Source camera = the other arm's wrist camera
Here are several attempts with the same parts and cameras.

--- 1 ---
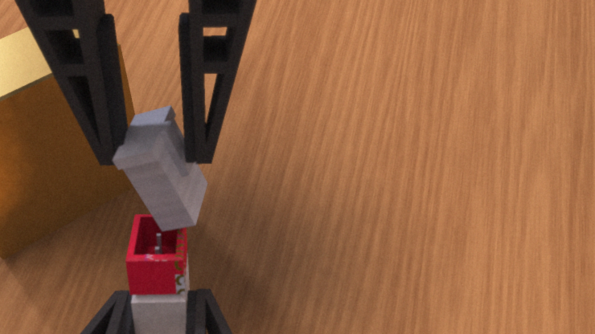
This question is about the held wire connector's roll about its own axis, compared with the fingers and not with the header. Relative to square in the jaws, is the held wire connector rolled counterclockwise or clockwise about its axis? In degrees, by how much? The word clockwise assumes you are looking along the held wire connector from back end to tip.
clockwise, 12 deg
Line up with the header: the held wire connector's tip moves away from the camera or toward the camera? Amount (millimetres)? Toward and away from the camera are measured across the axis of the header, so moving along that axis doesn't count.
toward, 4.4 mm
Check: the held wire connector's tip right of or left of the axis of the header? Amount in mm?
right, 5.6 mm
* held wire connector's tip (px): (186, 207)

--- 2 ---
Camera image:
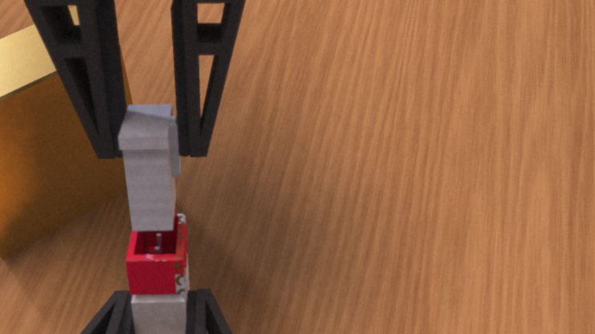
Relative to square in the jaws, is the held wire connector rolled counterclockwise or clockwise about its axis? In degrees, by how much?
0 deg
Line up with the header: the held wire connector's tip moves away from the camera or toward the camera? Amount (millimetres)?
0.0 mm
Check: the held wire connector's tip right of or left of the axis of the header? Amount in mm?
0.0 mm
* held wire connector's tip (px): (155, 213)

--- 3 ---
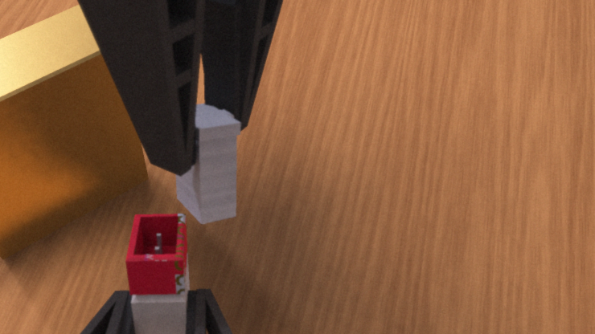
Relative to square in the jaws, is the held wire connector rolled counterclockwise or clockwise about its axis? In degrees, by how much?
clockwise, 29 deg
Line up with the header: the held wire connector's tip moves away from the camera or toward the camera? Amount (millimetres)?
toward, 3.2 mm
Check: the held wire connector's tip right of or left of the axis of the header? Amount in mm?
right, 9.0 mm
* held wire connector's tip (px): (205, 208)

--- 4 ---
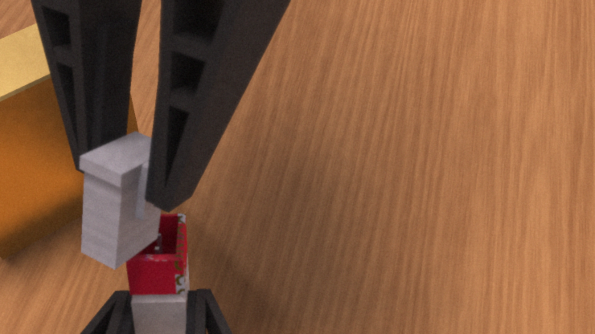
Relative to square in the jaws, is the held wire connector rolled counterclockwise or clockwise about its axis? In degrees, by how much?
0 deg
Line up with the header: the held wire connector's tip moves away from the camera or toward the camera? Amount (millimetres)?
away, 6.6 mm
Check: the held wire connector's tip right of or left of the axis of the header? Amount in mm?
left, 6.4 mm
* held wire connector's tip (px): (120, 246)

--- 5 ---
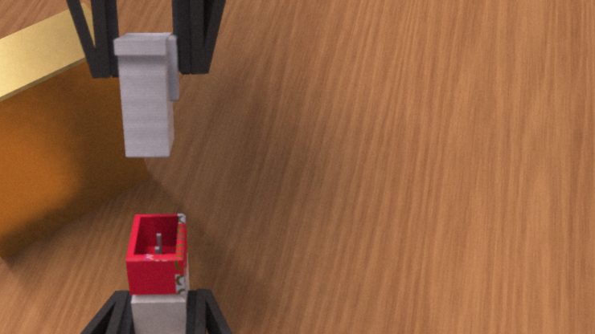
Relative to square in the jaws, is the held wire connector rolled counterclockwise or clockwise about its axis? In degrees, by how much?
clockwise, 13 deg
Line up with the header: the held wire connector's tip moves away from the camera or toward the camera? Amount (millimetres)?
toward, 1.6 mm
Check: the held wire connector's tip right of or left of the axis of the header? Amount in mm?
right, 0.3 mm
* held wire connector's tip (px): (151, 148)

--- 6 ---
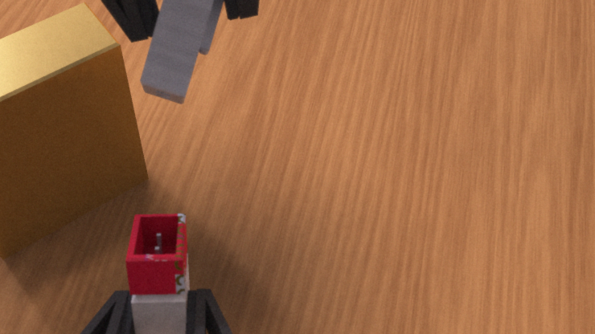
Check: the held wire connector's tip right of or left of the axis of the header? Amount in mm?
right, 2.8 mm
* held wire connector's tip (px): (162, 94)

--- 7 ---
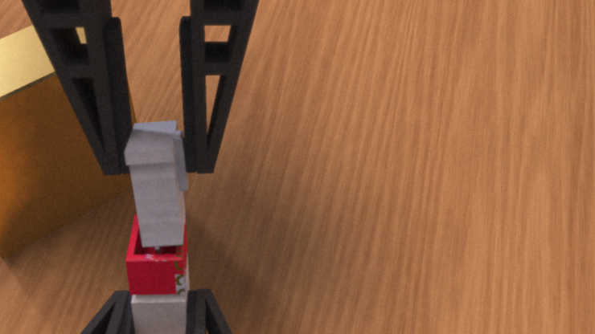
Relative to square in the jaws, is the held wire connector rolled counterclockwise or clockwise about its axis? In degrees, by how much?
0 deg
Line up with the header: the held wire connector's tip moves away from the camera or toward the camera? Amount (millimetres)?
away, 1.7 mm
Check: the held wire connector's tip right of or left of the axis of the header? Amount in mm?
right, 1.5 mm
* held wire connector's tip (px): (165, 229)

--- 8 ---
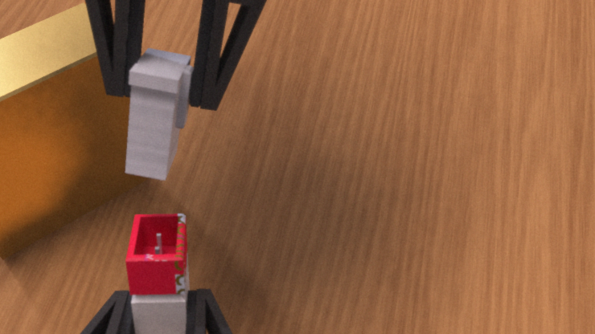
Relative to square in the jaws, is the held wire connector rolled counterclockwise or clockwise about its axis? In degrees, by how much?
clockwise, 7 deg
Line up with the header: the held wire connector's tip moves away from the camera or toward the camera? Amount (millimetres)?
toward, 4.1 mm
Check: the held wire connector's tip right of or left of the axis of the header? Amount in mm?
right, 0.2 mm
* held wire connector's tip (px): (152, 162)
